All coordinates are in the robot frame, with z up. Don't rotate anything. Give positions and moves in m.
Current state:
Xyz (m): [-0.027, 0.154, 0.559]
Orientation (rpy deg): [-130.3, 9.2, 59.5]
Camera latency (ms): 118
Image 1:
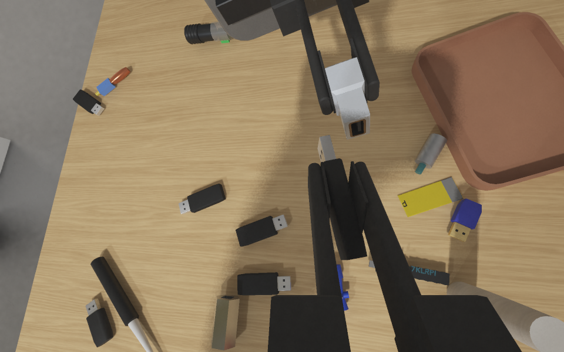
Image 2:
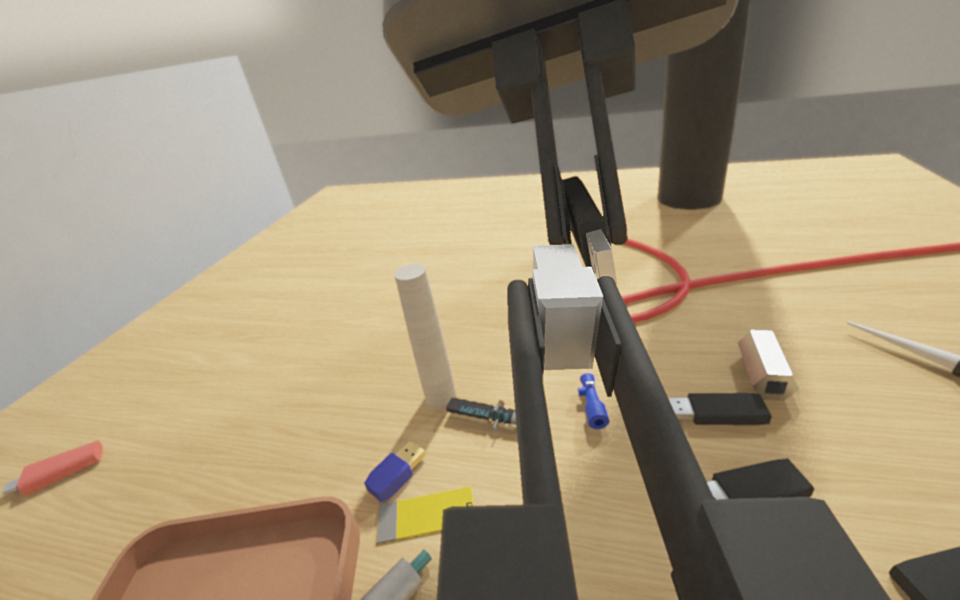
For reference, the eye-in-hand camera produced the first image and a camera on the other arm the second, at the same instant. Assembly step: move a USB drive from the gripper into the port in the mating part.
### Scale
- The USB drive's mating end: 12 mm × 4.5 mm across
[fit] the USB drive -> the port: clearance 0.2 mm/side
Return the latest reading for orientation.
[-130.3, 9.2, 59.5]
